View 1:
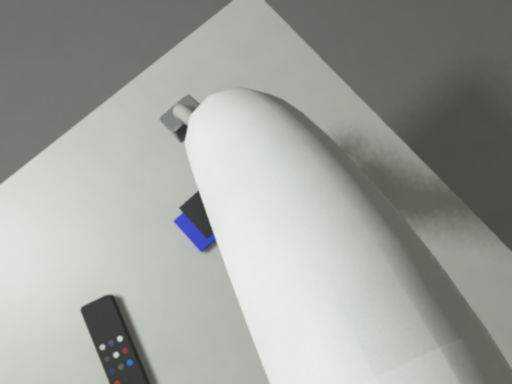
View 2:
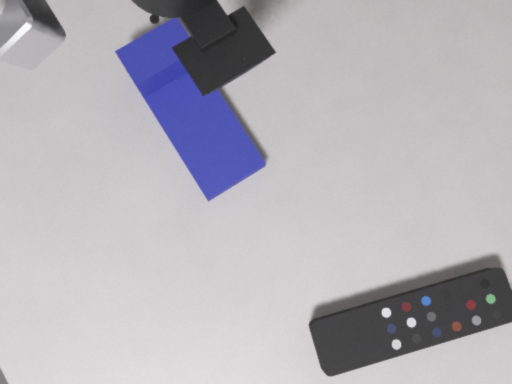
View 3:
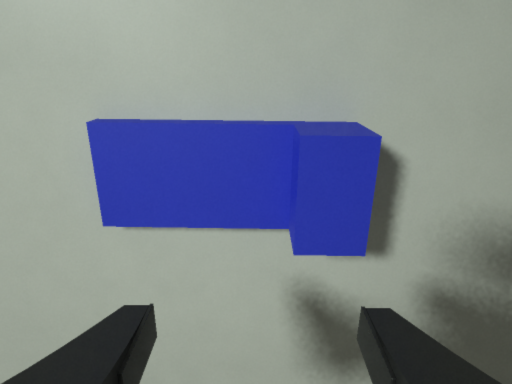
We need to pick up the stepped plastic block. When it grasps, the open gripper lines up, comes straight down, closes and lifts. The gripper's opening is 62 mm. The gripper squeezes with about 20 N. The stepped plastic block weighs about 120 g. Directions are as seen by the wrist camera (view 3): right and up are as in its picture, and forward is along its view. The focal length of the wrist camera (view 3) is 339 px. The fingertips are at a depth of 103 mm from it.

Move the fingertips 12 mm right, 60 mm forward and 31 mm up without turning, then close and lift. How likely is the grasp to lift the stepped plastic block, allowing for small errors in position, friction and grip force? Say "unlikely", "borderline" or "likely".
unlikely

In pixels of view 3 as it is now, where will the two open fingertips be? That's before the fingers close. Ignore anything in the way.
(216, 209) and (345, 210)
